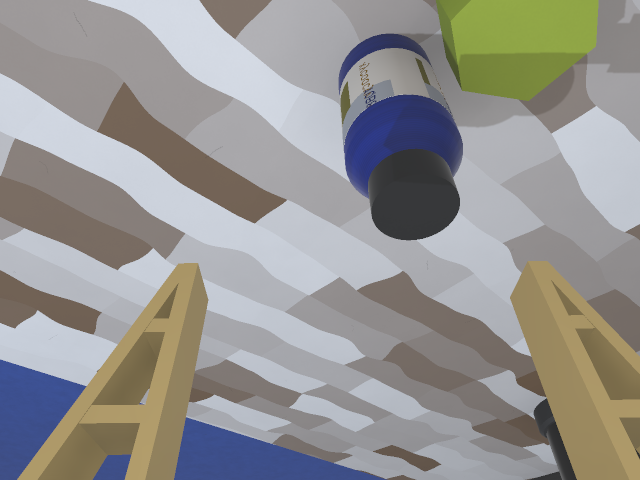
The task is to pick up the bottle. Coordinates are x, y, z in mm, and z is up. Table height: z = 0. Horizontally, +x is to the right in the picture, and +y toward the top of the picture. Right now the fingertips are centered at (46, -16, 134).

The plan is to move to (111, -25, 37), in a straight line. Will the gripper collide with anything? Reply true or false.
true

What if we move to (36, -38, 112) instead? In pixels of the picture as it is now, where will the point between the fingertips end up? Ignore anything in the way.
(315, 273)

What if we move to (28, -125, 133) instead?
(297, 460)

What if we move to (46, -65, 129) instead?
(349, 373)

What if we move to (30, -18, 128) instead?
(287, 265)
